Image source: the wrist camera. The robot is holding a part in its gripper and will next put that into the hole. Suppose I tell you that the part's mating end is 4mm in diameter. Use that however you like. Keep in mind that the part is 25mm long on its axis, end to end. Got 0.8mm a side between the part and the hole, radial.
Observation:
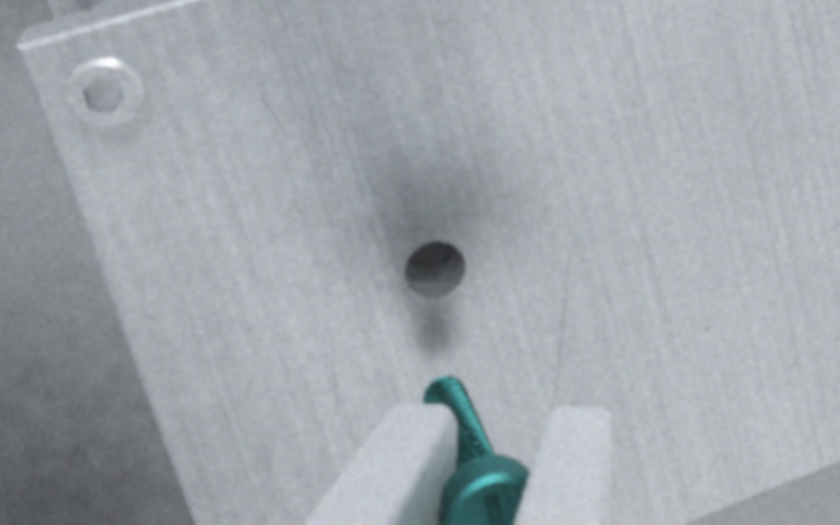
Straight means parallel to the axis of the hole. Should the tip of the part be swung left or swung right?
It should be swung right.

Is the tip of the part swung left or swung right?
It's swung left.

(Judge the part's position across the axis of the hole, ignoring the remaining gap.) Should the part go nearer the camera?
Yes

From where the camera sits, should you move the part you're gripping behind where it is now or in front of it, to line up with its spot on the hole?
In front

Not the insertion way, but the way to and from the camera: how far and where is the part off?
9.6 mm too far from the camera

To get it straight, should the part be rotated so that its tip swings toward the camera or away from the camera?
Toward the camera
